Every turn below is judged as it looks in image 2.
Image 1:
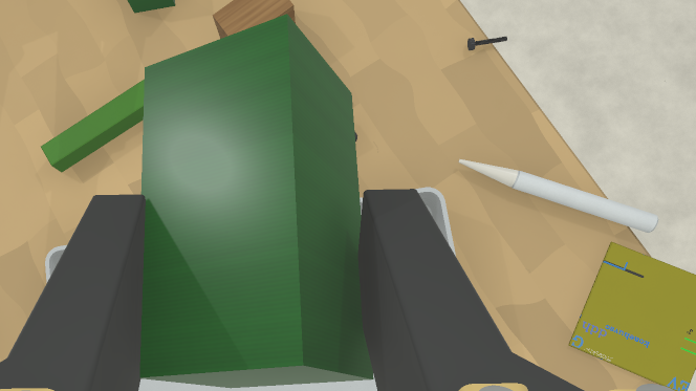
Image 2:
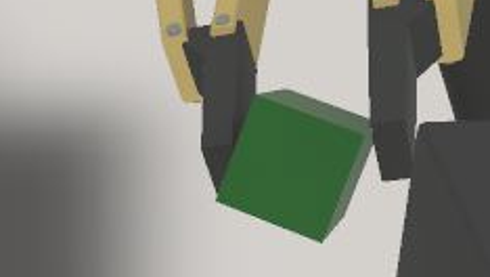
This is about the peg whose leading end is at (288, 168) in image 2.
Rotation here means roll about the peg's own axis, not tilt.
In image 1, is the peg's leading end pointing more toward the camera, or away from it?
away
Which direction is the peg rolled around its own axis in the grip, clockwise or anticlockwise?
clockwise
